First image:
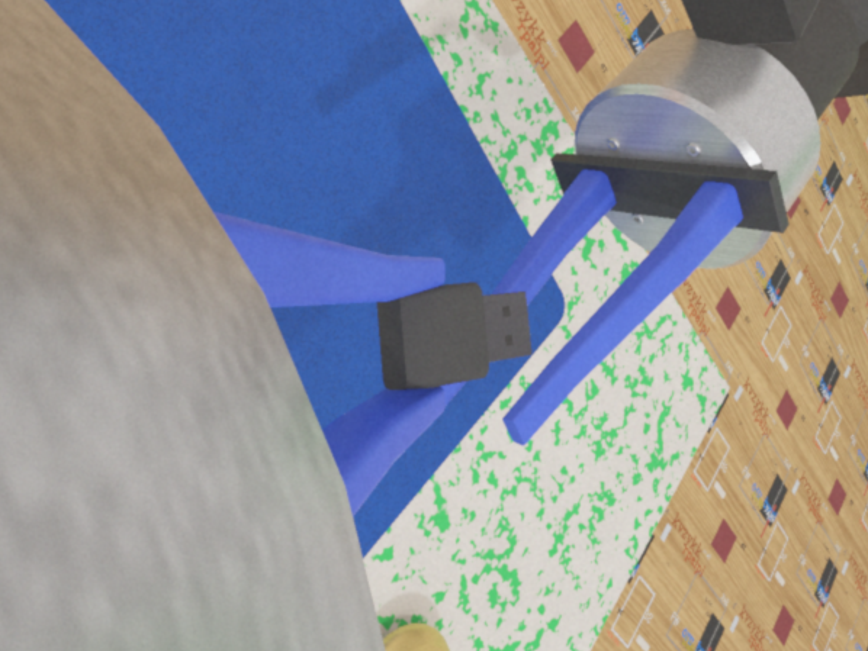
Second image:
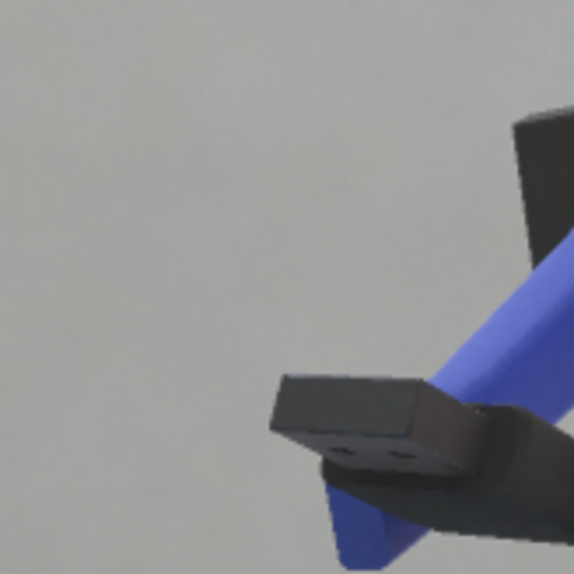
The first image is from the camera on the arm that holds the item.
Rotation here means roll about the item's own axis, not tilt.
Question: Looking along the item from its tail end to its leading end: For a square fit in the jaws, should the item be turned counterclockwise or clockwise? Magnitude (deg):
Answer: clockwise, 8°
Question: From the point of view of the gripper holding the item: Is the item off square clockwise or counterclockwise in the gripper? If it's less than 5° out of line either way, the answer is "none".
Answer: counterclockwise
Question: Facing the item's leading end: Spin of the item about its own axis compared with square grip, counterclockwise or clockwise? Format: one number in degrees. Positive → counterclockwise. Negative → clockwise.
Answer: -8
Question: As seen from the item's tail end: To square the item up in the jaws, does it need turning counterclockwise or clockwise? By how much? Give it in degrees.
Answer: clockwise, 8°
